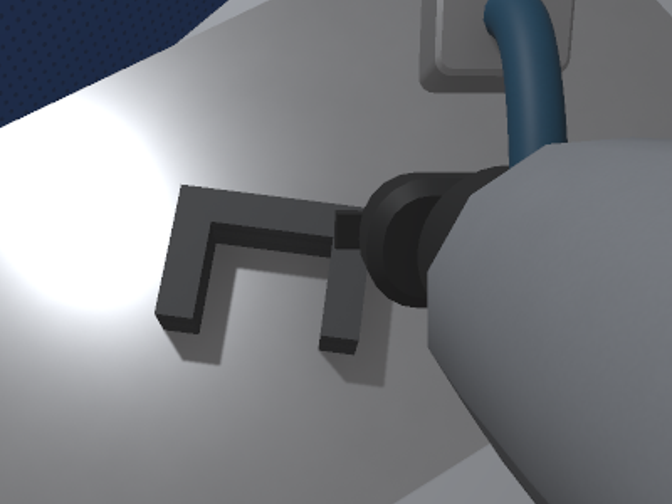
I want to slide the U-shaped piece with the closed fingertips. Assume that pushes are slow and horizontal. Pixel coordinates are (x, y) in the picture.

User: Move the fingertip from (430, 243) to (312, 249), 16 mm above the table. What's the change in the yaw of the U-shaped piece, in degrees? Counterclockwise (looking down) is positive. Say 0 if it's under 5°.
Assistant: 0
